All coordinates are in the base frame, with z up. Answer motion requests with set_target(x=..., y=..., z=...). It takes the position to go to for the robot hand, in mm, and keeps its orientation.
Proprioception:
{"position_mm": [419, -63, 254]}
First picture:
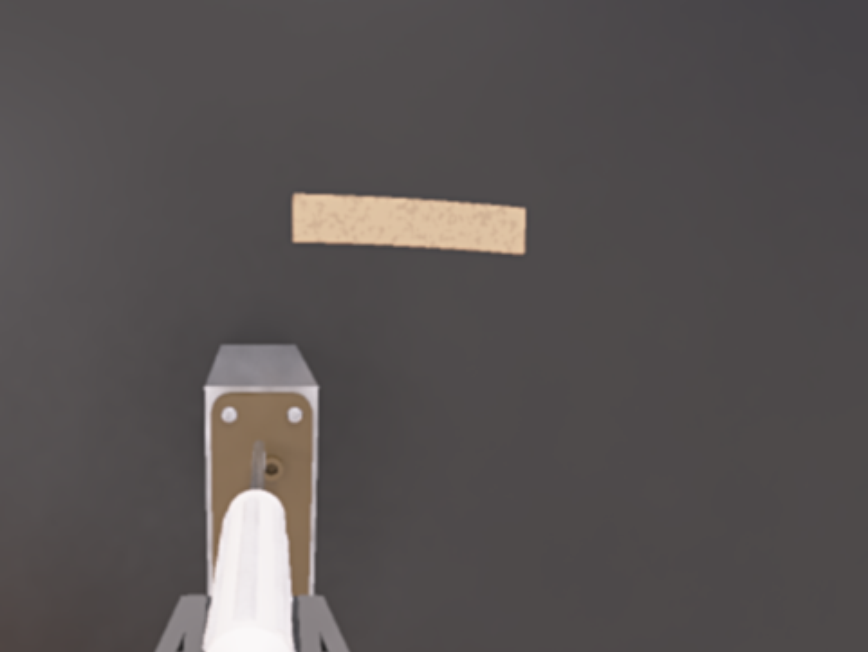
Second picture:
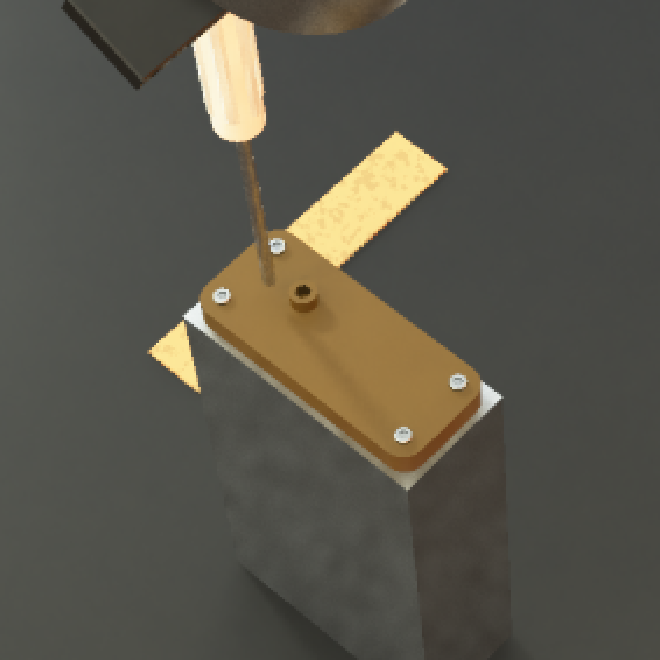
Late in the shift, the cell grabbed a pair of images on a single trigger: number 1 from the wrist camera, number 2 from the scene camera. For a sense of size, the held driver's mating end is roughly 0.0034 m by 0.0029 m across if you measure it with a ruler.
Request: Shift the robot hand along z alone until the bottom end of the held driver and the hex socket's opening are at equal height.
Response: set_target(x=419, y=-63, z=253)
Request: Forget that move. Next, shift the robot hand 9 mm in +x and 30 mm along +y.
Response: set_target(x=428, y=-33, z=254)
